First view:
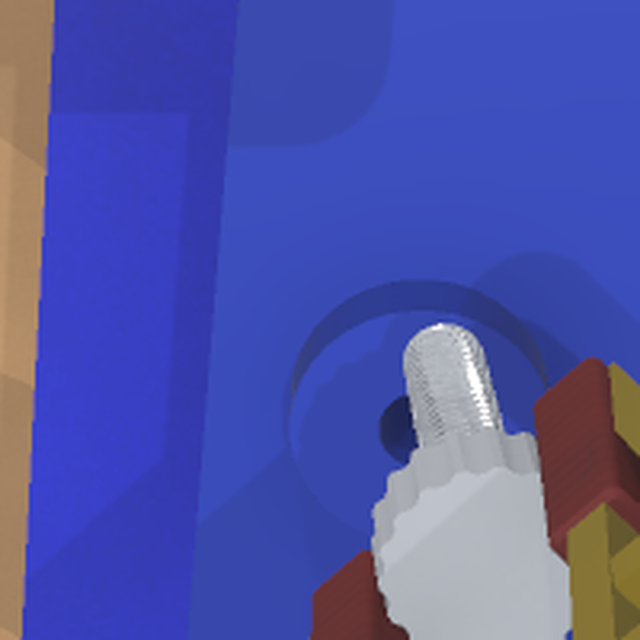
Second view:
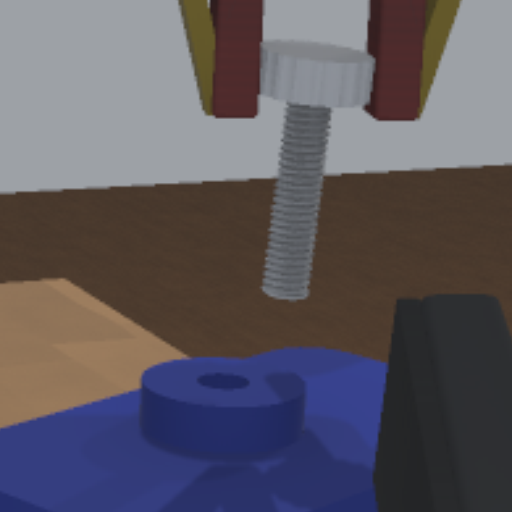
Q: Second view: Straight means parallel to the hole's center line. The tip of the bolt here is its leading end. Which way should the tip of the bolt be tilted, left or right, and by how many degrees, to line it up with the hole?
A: Right, 4 degrees
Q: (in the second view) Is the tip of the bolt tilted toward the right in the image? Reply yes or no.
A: no
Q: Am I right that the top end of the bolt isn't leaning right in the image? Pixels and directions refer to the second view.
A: No
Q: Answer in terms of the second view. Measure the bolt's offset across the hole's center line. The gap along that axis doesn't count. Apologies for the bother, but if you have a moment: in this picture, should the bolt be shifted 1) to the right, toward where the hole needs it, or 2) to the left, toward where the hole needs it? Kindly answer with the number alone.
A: 2
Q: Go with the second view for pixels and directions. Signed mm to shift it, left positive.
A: 7.0 mm
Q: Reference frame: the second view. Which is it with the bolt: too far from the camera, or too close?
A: Too far from the camera, 8.1 mm.
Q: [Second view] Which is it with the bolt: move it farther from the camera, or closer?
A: Move it closer to the camera, 8.1 mm.
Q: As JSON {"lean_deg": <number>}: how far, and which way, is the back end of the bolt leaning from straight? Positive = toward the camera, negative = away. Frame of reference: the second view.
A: {"lean_deg": 2}
